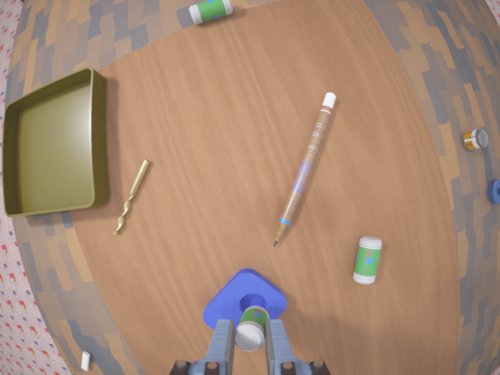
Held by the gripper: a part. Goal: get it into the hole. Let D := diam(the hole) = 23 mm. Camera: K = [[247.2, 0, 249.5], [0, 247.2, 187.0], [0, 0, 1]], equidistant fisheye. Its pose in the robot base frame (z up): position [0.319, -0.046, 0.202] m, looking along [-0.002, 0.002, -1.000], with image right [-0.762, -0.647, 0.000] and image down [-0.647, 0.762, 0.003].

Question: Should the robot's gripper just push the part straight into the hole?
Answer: Not yet. Swing the part's rear end 9 degrees to the right and 7 degrees away from the viewer, pivoting on its leading end. Move the part 2 mm to the left. Then guide it straight in.
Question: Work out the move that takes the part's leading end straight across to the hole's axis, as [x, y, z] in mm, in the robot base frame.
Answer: [2.2, 1.2, 0.0]
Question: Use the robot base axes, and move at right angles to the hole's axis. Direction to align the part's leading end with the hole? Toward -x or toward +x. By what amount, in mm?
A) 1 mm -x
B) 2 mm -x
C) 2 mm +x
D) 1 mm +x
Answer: C
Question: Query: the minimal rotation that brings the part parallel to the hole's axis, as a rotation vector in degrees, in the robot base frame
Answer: [1, -12, 0]
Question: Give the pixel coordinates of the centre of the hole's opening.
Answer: [252, 305]
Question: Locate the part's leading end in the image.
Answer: [256, 316]
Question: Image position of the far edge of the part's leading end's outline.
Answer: [256, 325]
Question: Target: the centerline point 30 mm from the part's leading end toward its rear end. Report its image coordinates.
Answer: [250, 333]
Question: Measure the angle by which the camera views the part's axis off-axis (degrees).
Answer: 24 degrees
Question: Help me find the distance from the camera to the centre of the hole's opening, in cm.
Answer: 21.4 cm
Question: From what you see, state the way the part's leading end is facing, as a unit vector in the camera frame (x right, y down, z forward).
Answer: [0.16, 0.12, 0.98]
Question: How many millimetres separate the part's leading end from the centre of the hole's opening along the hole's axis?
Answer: 19 mm
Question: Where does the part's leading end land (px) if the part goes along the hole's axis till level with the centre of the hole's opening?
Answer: [255, 305]
